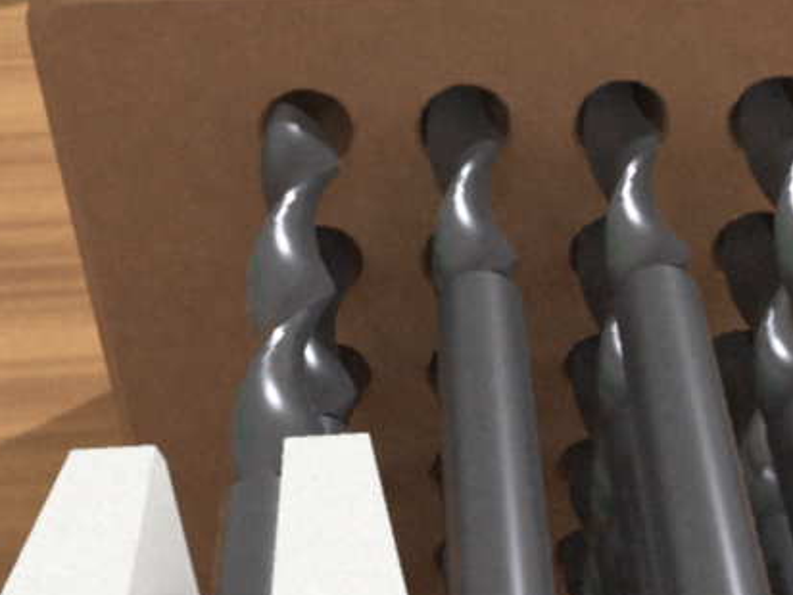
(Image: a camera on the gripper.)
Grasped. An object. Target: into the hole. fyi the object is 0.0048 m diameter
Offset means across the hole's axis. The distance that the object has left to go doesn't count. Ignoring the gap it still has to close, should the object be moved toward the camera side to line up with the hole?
No
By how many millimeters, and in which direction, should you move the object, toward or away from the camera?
1.3 mm away from the camera
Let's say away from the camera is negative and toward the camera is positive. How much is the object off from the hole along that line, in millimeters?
+1.3 mm
